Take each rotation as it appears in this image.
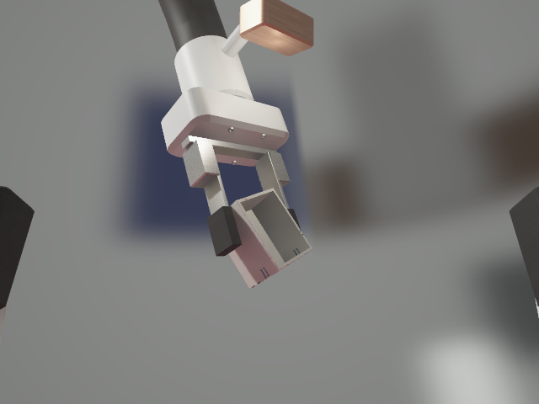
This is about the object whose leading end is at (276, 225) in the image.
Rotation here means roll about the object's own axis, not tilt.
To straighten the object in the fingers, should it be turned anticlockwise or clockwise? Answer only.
Clockwise
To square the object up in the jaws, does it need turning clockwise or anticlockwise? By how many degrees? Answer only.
18° clockwise
